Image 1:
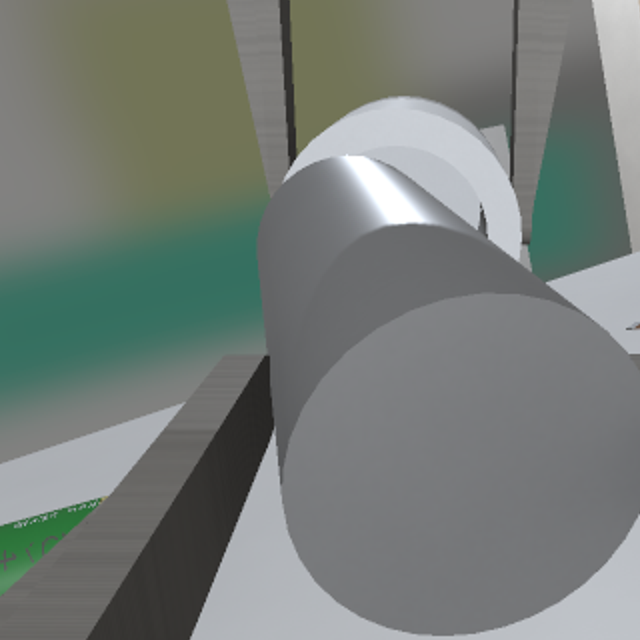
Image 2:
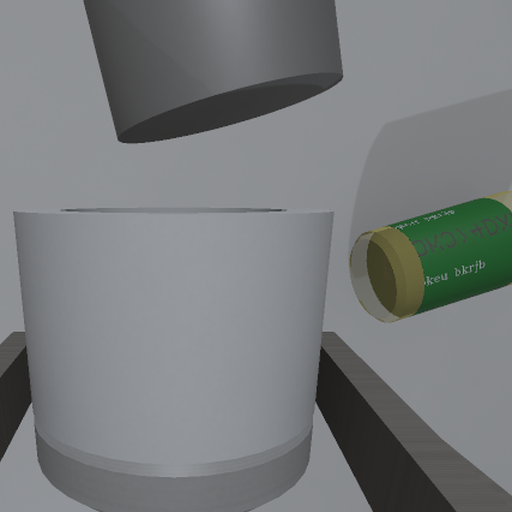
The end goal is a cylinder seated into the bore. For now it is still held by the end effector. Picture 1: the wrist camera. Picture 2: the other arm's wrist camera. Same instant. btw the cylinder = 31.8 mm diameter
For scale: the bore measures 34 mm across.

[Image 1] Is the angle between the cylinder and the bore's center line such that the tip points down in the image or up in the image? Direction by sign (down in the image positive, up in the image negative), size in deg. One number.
0

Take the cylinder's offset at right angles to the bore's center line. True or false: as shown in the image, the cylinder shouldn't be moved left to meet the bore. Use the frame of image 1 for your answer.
True

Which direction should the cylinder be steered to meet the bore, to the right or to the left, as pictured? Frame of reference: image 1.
It should be steered to the right.

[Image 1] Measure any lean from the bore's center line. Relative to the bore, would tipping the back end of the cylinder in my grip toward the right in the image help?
No

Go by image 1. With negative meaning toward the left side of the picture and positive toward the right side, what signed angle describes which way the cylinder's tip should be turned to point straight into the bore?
+13°
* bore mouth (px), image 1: (397, 239)
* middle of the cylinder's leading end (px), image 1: (350, 250)
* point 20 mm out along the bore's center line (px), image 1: (391, 266)
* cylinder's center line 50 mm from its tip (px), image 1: (405, 349)
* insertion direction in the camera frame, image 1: [0.01, -0.39, 0.92]
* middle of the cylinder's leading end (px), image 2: (225, 112)
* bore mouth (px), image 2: (173, 209)
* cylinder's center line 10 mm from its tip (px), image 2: (211, 33)
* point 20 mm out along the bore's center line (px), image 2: (173, 59)
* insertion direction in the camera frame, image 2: [0.00, 0.95, 0.31]
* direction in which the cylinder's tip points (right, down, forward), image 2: [0.23, 0.93, 0.30]
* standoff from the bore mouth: 0.013 m
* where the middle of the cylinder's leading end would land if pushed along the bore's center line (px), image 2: (222, 209)
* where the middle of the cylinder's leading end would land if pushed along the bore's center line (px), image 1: (357, 234)

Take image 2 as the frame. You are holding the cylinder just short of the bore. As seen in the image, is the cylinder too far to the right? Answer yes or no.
Yes

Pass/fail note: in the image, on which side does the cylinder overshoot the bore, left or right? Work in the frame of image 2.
Right
